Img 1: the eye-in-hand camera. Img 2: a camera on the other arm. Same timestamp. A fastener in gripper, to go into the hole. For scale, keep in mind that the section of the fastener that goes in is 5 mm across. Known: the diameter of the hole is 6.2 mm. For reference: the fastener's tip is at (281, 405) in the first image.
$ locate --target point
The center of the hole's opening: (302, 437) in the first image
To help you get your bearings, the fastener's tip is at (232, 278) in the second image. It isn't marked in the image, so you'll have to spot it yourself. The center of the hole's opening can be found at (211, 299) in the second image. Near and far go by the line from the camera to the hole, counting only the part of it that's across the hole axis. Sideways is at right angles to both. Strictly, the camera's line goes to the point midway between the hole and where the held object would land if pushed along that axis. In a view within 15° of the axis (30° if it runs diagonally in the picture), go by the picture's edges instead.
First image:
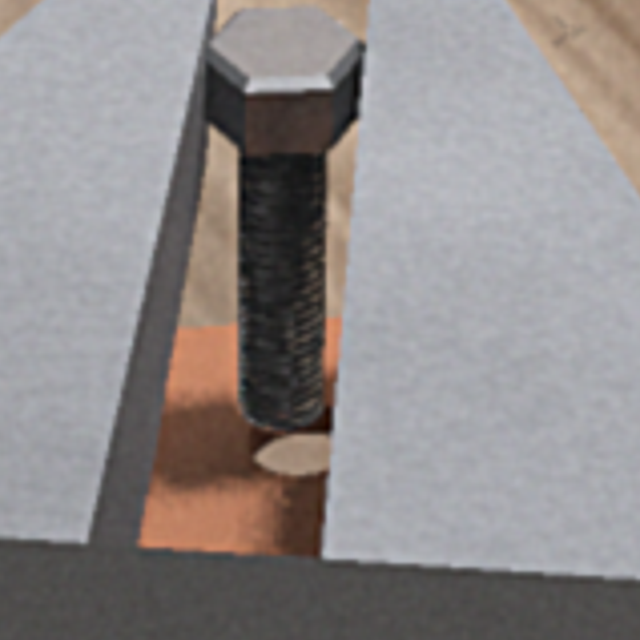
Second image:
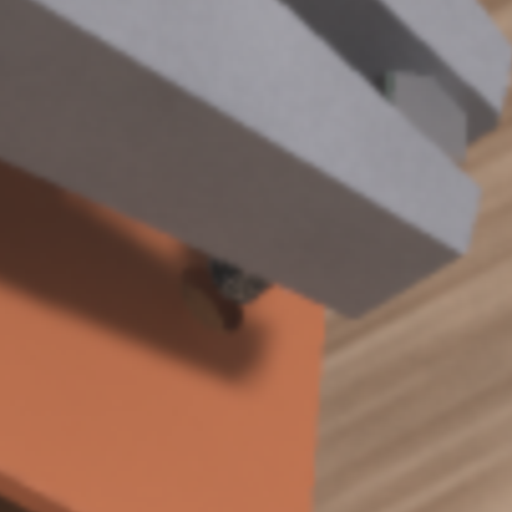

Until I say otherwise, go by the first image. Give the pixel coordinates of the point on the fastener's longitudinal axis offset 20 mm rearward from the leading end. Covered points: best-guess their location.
(283, 109)
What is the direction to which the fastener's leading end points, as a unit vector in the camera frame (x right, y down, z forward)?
[-0.05, 0.89, 0.46]
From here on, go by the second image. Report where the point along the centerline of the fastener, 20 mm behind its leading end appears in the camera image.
(393, 143)
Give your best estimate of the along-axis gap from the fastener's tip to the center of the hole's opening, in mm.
2.0 mm
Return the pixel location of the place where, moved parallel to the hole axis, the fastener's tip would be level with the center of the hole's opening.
(216, 292)
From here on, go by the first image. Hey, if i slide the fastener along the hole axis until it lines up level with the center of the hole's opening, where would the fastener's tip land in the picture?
(282, 433)
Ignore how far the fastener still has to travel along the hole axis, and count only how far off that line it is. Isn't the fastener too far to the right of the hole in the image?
No
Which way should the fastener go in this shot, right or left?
It should go right.
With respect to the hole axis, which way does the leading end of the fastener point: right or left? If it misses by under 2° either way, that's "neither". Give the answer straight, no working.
left
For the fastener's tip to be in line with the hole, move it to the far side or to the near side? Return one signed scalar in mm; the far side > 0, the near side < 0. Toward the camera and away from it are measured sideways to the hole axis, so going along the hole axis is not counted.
-0.5
